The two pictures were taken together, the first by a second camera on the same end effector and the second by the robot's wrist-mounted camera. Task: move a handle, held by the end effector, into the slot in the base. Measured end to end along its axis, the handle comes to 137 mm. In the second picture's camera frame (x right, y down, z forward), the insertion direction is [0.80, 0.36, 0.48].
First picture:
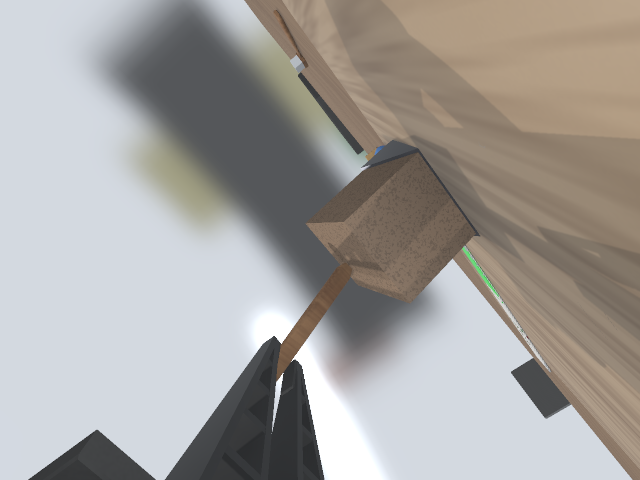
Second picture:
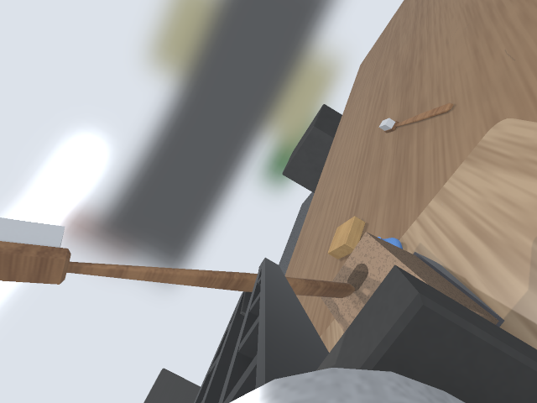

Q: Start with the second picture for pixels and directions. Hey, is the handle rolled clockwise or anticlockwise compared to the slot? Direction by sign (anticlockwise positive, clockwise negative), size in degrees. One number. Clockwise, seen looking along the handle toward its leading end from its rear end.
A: -17
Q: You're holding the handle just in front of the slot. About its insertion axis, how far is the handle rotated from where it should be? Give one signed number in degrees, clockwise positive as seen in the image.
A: +17°
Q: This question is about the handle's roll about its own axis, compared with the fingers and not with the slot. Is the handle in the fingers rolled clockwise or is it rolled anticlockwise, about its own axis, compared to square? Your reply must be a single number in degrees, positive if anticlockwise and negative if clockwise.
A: -16
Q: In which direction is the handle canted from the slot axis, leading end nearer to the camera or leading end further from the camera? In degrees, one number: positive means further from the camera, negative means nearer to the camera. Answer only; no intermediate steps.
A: 1
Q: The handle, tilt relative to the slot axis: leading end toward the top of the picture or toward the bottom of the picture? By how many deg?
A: 10° up
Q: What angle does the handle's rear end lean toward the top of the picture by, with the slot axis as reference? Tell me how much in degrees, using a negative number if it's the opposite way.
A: -10
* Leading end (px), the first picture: (348, 266)
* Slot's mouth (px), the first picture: (338, 254)
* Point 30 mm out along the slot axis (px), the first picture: (289, 301)
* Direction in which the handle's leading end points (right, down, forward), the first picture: [0.58, -0.77, 0.26]
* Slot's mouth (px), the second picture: (357, 277)
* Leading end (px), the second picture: (351, 291)
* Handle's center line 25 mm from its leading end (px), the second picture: (307, 287)
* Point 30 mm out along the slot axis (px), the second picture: (307, 259)
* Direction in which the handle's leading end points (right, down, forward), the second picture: [0.84, 0.20, 0.51]
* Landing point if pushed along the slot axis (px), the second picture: (352, 291)
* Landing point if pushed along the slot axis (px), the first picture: (349, 265)
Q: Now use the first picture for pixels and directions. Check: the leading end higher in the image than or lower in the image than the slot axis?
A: Lower
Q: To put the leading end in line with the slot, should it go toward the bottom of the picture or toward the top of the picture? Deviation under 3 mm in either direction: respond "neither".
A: Up
